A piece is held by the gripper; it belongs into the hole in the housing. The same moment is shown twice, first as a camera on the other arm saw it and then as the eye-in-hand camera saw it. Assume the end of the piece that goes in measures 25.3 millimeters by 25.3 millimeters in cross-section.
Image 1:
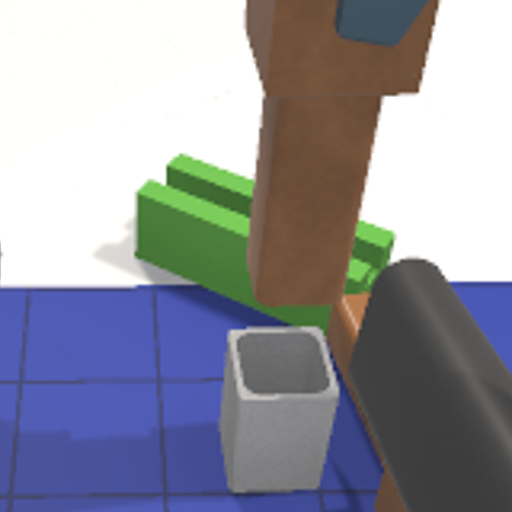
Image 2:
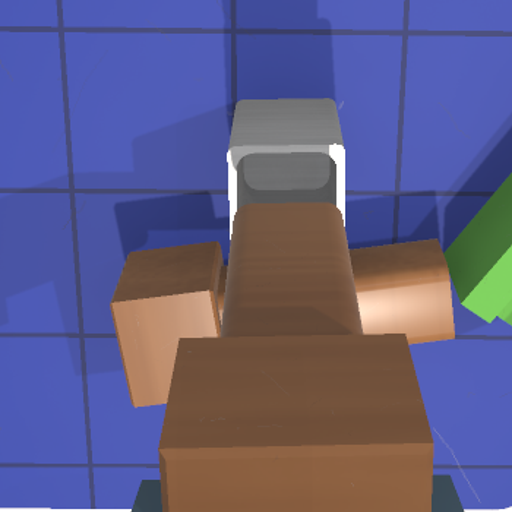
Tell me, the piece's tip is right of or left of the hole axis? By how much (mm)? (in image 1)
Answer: 0.6 mm left
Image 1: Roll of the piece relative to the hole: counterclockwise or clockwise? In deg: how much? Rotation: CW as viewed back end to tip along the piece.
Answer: 0.0°
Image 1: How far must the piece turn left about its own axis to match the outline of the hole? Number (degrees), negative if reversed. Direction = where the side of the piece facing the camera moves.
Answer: 0.0
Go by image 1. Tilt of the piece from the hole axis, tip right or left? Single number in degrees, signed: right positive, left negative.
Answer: 0.1
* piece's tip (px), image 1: (293, 276)
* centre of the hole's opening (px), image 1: (282, 362)
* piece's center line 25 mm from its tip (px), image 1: (304, 206)
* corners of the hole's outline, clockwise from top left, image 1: (234, 333), (316, 331), (333, 392), (245, 395)
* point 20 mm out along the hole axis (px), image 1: (289, 315)
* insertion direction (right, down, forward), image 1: [0.00, 0.75, 0.67]
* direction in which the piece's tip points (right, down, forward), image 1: [0.00, 0.75, 0.66]
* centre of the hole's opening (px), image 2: (287, 200)
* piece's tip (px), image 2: (288, 253)
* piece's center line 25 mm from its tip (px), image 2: (290, 304)
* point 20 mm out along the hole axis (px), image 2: (287, 229)
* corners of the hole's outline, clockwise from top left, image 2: (235, 153), (337, 151), (337, 245), (238, 247)
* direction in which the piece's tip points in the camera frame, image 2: [-0.02, -0.32, 0.95]
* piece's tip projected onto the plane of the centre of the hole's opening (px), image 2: (287, 198)
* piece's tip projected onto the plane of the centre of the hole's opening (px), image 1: (280, 361)
